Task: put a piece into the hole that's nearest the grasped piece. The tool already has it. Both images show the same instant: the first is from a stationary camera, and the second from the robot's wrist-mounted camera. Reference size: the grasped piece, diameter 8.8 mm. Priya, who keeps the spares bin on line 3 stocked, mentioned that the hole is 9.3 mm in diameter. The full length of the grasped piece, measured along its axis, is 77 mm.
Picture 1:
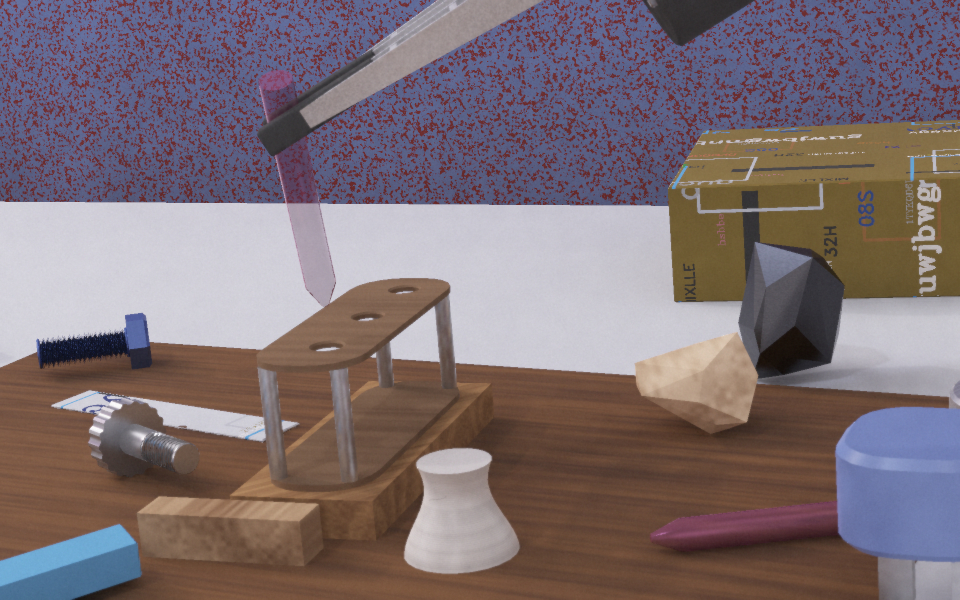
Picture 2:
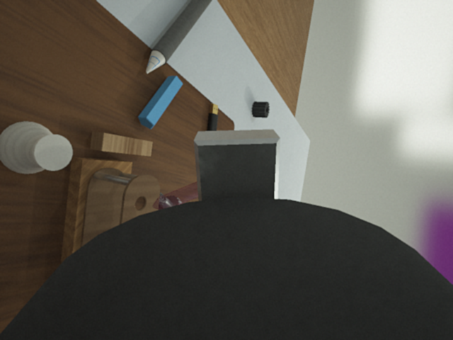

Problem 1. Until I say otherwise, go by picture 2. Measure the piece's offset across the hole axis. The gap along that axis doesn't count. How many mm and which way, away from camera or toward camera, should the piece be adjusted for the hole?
1.1 mm away from the camera.

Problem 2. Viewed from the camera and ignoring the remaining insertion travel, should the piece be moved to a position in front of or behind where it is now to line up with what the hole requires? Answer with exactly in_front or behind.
behind

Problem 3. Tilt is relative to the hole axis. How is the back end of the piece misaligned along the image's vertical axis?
Tilted up

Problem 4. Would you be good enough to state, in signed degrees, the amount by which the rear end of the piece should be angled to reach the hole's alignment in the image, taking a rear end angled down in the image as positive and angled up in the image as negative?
+24°

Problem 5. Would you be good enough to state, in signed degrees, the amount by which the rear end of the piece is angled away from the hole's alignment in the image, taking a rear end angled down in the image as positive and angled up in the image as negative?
-24°

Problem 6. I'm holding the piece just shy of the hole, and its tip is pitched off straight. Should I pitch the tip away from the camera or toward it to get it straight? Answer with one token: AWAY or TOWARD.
TOWARD
